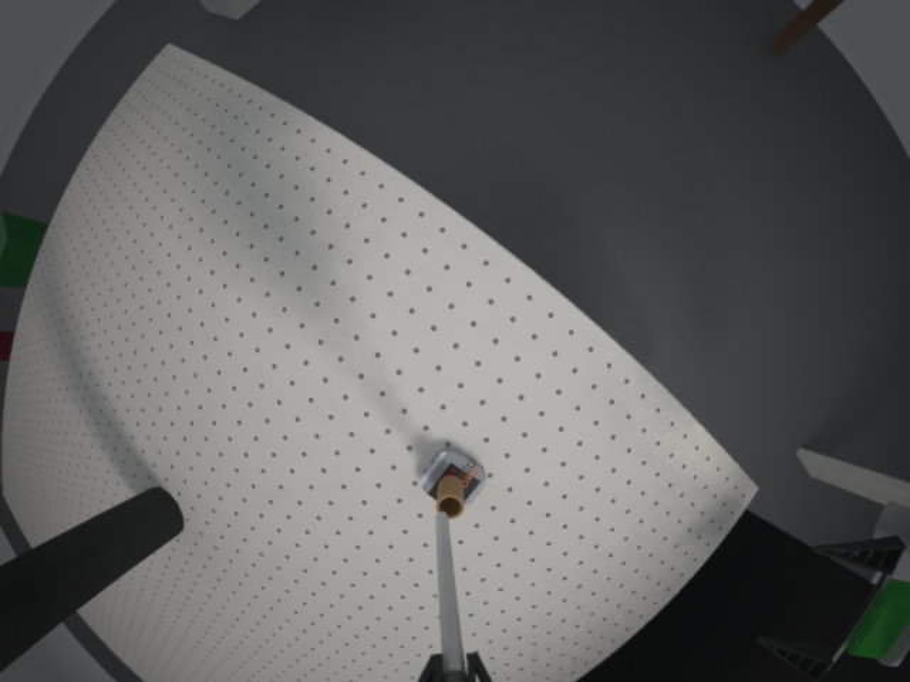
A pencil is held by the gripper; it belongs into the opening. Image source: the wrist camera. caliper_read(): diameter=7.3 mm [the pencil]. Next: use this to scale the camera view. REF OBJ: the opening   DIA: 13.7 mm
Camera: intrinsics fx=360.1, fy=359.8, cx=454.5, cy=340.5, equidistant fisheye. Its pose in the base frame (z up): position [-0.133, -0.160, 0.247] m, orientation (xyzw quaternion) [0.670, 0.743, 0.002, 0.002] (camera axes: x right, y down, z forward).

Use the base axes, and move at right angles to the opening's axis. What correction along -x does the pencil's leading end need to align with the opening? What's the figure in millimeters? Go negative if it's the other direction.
-2.3

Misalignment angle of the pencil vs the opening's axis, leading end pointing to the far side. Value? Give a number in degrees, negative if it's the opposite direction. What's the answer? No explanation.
-1

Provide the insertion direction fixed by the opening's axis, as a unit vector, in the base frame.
[0.00, 0.00, -1.00]

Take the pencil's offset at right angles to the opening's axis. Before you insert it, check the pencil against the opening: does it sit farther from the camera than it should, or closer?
Closer

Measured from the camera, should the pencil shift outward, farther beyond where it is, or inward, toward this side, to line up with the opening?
Outward

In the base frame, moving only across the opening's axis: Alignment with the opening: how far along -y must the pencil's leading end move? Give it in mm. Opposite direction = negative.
-5.4

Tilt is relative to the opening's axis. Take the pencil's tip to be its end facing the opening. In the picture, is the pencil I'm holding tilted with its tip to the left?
Yes

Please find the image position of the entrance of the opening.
x=450, y=507

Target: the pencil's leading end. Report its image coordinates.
x=441, y=508

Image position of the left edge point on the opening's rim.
x=438, y=506

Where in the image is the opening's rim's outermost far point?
x=449, y=516

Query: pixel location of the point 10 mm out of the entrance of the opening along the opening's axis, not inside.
x=449, y=514

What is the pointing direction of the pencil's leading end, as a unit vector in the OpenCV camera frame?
[-0.07, -0.03, 1.00]

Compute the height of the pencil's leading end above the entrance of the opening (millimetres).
7.2 mm

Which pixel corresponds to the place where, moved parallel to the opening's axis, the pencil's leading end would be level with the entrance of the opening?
x=441, y=503

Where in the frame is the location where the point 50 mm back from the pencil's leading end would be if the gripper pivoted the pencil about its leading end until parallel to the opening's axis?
x=437, y=554

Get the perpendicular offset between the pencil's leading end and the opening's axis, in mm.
5.9 mm
